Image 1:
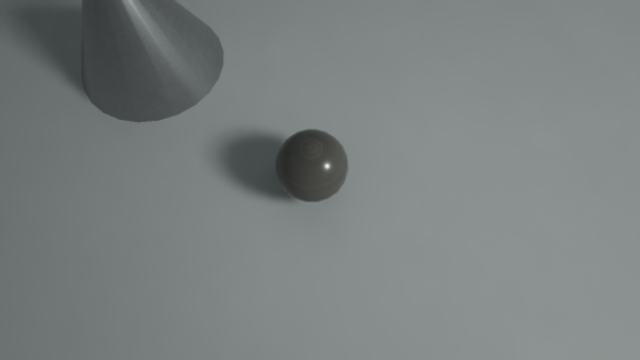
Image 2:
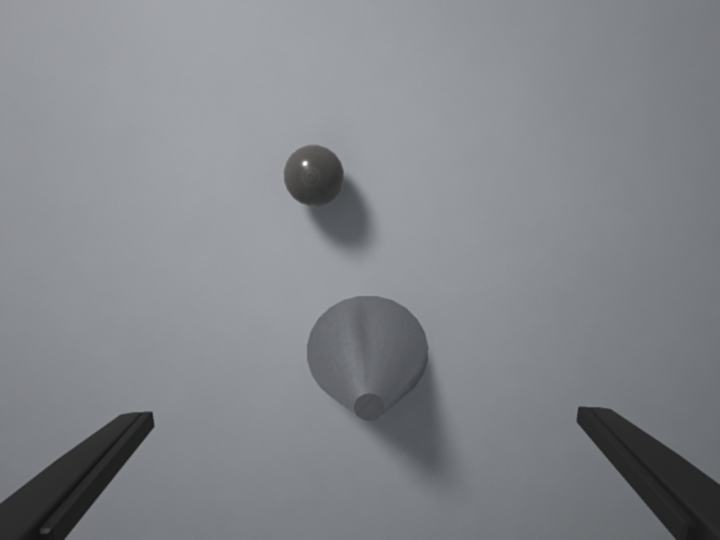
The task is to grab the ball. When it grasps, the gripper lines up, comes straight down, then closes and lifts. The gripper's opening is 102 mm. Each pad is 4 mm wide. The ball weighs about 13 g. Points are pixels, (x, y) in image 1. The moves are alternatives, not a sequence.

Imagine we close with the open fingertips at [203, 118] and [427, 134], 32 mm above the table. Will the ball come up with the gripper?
No

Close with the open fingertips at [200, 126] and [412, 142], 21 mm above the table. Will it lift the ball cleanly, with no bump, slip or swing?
No

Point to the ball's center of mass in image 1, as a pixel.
[311, 165]
